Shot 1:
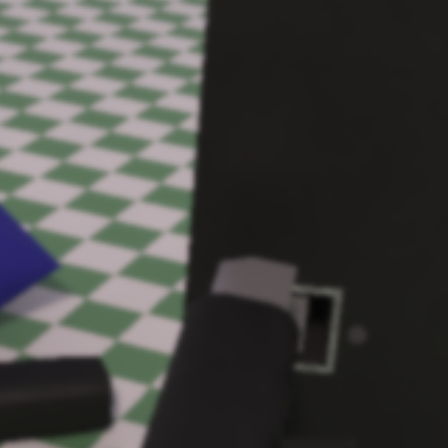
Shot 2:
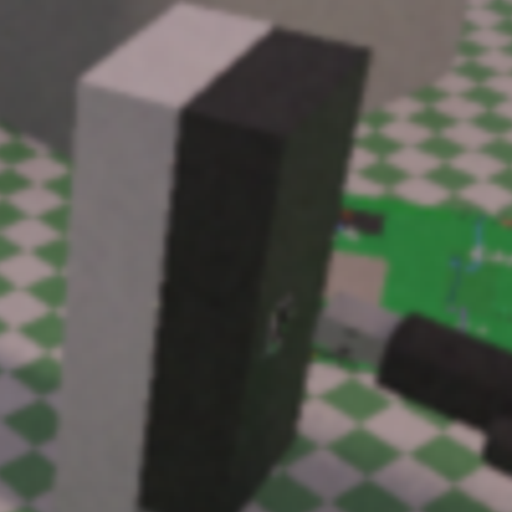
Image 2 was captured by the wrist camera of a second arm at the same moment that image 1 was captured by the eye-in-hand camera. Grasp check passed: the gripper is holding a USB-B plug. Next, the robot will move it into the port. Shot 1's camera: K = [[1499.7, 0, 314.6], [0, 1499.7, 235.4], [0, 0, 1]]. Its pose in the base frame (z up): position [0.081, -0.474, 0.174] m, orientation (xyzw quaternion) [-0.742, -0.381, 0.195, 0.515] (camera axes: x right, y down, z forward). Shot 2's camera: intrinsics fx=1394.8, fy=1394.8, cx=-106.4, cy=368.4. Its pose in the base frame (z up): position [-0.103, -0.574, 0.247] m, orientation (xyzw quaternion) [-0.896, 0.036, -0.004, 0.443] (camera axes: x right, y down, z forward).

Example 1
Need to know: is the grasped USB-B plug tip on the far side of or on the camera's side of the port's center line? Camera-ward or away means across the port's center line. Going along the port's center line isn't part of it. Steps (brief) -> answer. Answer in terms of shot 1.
Shot 1: leading end at [252, 293], port at [294, 327]
Shot 2: leading end at [325, 319], port at [277, 326]
Let g be the gap along the axis, d the offset away from shot 1's camera, and s the offset to the right in shot 1
s ≈ -4.4 mm
In shot 1 it looks -3.3 mm out along the axis: 0.45 g + 0.89 d + 0.03 s = -3.3
In shot 2 it looks 6.8 mm out along the axis: 0.97 g + 0.16 d + 0.19 s = 6.8
Solving: g = 9.2 mm, d = -8.2 mm
So: Camera's side

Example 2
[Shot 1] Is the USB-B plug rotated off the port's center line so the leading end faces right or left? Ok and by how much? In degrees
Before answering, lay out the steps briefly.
Leading end at [252, 293]
20 mm back along its center line: [225, 400]
If it were straight, that would be at [245, 393]
The difference has a component of 19.6 px left
At about 11.64 px/mm, that's 19.6 / 11.64 = 1.7 mm
Its tail end leans asin(1.7 / 20) = 5° that way, so its leading end points right
So: Right, 5 degrees

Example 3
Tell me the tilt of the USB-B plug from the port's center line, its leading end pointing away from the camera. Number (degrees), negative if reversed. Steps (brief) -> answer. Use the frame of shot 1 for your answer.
If it were straight, the USB-B plug would be seen about 26° from end-on
It's seen about 28° from end-on
Its tail end leans 28 - 26 = 2° away from the camera, so its leading end points towards the camera
So: -2

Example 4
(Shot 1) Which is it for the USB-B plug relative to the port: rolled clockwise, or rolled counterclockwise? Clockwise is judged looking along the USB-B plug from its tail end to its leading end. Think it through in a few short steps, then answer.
Across its leading end, its midline runs from [216, 285] to [289, 301]
Matched to the port, that would run from [216, 288] to [289, 298]
So it's rolled about 6° clockwise
So: Clockwise

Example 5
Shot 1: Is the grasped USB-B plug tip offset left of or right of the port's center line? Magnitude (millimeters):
Left, 4.4 mm

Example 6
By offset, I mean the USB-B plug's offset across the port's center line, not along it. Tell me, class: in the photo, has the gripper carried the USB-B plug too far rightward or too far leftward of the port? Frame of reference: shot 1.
It has carried it too far leftward.
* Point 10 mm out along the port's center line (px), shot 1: [293, 373]
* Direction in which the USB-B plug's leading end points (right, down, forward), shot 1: [0.08, -0.43, 0.90]
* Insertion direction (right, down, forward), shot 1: [0.00, -0.40, 0.92]
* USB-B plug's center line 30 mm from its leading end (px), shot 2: [501, 394]
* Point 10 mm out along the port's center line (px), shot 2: [332, 344]
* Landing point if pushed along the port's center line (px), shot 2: [273, 301]
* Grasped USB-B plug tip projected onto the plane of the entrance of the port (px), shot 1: [255, 255]

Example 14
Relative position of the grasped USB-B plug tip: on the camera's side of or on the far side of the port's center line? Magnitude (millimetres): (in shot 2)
Camera's side, 8.6 mm

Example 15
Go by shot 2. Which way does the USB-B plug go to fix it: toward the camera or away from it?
Away from the camera, 8.6 mm.

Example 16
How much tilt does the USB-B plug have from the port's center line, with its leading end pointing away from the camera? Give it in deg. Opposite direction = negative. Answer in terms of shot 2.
+2

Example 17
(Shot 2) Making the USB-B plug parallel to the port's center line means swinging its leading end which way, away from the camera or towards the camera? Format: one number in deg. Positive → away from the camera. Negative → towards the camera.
-2
